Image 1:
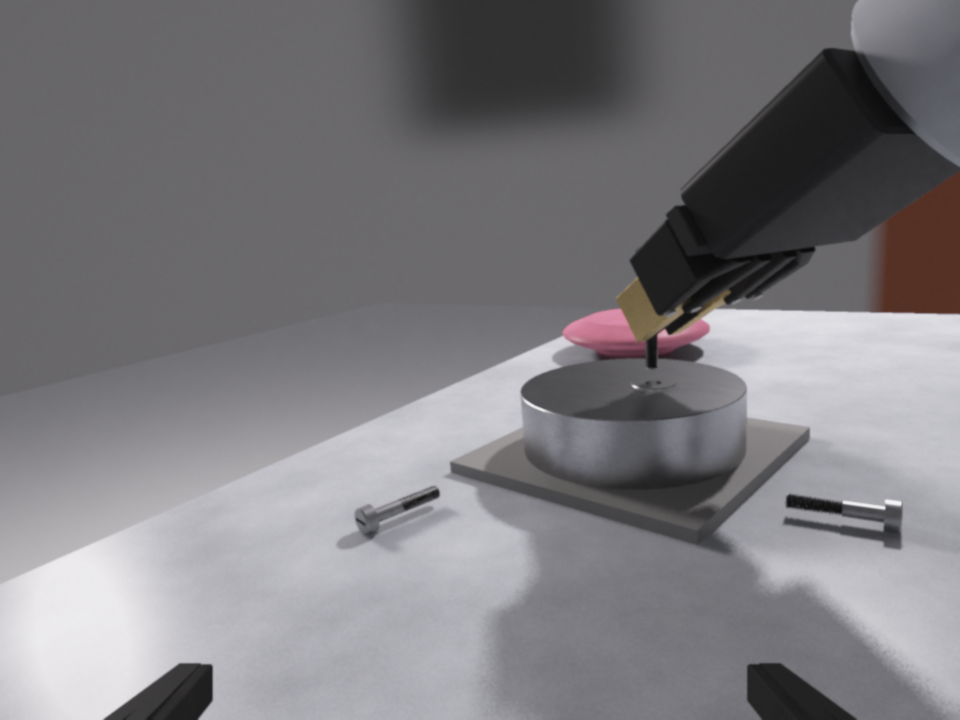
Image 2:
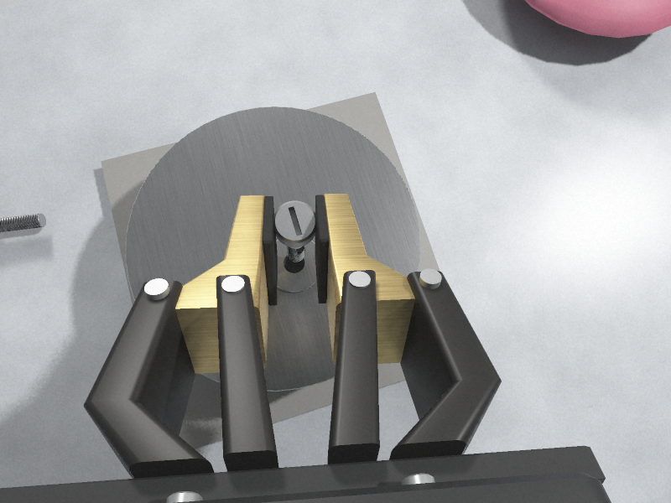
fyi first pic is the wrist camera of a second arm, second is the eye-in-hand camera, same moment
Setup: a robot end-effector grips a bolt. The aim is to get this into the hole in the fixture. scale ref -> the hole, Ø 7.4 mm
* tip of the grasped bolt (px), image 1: (651, 367)
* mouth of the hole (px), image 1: (653, 382)
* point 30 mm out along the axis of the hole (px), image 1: (651, 319)
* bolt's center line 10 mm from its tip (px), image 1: (651, 347)
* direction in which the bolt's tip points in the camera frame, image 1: [0.06, 0.97, 0.21]
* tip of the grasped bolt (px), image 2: (296, 253)
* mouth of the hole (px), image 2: (294, 262)
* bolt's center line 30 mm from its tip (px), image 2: (295, 229)
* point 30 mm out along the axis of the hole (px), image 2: (290, 241)
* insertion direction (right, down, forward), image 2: [-0.05, 0.22, 0.97]
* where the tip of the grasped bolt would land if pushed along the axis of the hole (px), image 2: (296, 257)
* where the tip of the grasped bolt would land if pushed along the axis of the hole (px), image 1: (652, 381)
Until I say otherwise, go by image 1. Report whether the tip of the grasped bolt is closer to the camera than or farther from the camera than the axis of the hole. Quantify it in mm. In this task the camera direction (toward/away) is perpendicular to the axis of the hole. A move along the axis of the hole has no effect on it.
farther, 2 mm
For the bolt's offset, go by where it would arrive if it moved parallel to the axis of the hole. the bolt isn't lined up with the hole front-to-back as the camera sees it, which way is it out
back, away from the camera
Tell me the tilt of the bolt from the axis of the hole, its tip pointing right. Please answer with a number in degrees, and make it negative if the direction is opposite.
-1
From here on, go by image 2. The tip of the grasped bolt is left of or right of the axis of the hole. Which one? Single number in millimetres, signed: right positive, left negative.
1
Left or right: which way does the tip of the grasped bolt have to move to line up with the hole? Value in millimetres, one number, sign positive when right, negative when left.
-1
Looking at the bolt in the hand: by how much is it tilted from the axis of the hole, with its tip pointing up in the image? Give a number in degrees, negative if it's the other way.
0
